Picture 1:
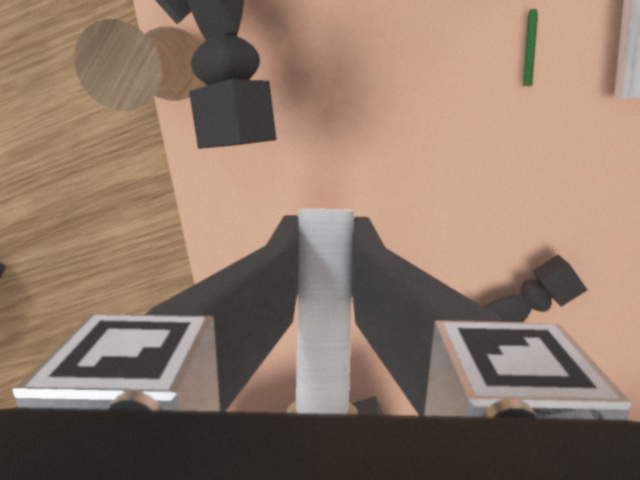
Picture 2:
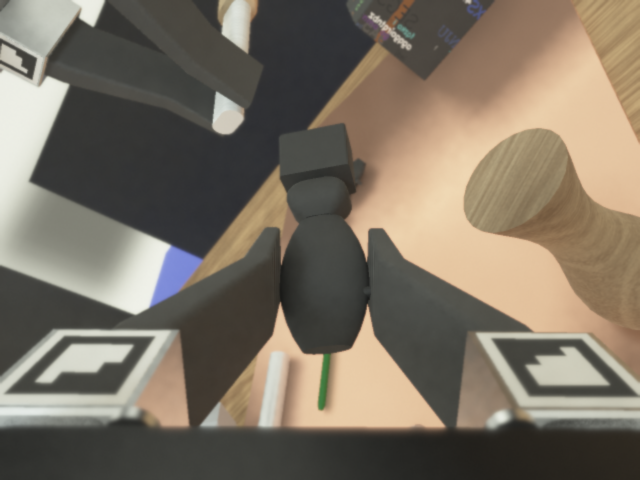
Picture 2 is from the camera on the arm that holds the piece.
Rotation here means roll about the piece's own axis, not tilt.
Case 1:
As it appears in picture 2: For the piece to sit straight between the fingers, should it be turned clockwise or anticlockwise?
Clockwise

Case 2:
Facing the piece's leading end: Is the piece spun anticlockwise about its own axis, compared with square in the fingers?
No

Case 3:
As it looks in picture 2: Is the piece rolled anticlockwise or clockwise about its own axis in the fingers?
Anticlockwise
